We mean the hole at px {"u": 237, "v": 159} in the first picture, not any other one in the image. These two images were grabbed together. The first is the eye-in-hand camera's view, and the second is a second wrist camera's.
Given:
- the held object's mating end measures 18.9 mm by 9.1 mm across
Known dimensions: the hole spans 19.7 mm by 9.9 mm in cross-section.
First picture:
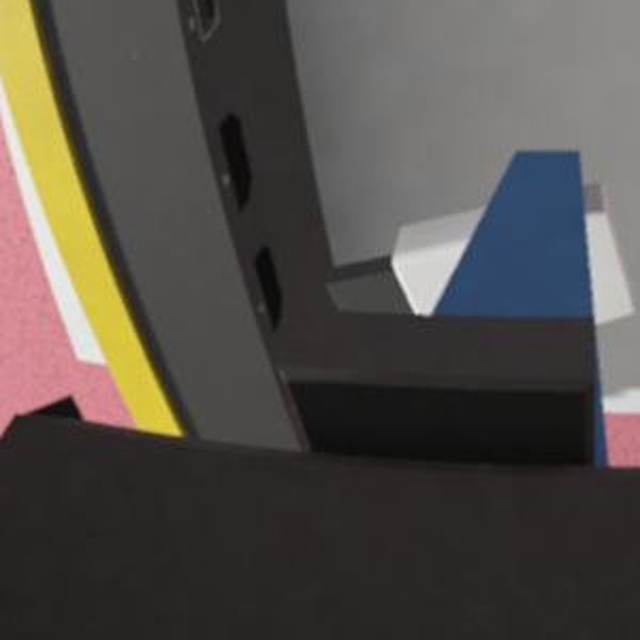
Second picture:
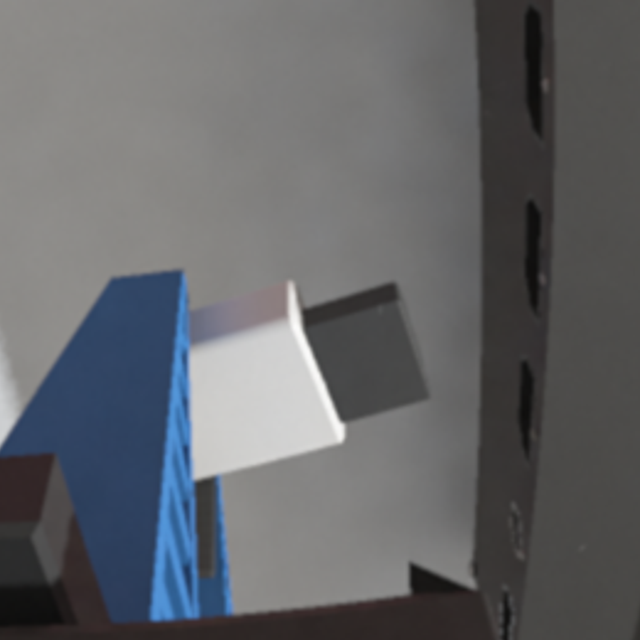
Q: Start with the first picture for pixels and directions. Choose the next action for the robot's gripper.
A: Swing the held object's back end 12° down in the image and 7° farther from the camera, pivoting on its tip. Move the held object 2.91 cm up in the image and 0.50 cm closer to the camera. Then push it straight in.
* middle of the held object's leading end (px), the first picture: [349, 307]
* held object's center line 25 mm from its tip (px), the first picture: [467, 282]
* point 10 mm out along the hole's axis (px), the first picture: [283, 159]
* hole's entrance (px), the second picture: [525, 406]
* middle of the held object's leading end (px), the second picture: [413, 334]
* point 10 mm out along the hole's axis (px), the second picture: [472, 412]
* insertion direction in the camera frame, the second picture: [0.99, -0.10, -0.11]
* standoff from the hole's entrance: 2.19 cm
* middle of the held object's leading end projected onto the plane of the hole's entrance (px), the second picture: [551, 319]
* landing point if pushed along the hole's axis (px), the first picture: [248, 304]
